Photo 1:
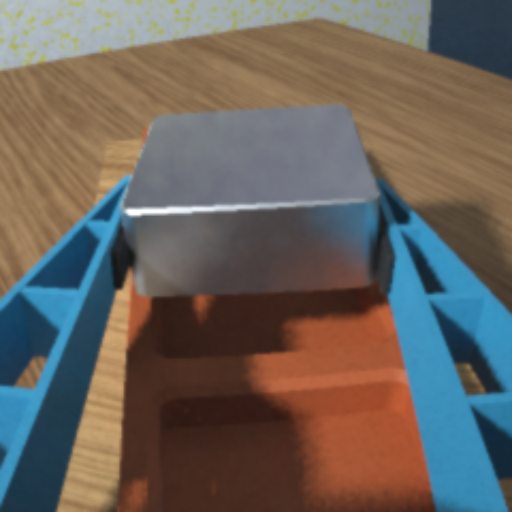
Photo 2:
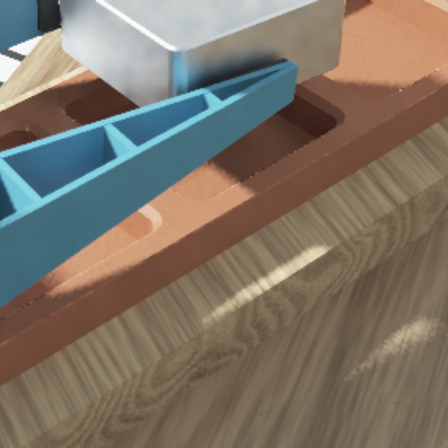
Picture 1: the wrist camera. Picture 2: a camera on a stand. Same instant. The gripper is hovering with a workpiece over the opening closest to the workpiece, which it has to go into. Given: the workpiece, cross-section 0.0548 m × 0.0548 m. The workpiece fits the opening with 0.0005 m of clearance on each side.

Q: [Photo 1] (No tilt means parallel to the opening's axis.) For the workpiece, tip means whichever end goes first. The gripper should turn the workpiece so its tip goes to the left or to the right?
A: So the tip goes to the left.

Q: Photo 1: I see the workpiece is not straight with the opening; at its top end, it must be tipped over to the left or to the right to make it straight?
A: It must be tipped to the right.

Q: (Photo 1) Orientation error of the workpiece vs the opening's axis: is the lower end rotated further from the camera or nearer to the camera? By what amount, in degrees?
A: Further, 0.6°

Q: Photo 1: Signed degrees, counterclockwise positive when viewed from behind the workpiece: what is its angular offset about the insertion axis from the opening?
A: -7.1

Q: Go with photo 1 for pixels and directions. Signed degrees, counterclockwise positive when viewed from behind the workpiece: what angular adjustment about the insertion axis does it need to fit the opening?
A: +7.1

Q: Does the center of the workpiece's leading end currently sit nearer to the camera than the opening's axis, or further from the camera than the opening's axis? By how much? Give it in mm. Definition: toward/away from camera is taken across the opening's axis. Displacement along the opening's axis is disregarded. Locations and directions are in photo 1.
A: Nearer, 0.3 mm

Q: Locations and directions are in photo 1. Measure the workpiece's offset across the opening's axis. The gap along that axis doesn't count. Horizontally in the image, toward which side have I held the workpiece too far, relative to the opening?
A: The left.

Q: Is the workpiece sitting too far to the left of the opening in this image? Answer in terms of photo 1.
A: Yes
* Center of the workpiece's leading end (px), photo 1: (255, 230)
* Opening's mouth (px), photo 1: (263, 279)
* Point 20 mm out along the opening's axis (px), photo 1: (264, 214)
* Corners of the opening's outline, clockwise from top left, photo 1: (159, 230), (340, 221), (392, 336), (158, 353)
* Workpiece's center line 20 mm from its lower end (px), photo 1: (250, 160)
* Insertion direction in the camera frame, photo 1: [0.01, 0.92, 0.39]
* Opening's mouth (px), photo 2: (200, 109)
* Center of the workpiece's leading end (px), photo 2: (198, 56)
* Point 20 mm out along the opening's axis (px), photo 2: (205, 45)
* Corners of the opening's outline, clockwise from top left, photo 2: (58, 102), (203, 32), (344, 116), (198, 200)
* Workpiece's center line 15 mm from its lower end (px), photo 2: (199, 4)
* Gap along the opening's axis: 15.5 mm
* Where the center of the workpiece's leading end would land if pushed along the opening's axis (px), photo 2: (195, 105)
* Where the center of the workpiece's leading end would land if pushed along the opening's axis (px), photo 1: (254, 279)

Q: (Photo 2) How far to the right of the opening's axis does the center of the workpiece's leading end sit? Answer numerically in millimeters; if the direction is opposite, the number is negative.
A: -1.7

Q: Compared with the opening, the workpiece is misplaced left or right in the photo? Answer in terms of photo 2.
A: Left
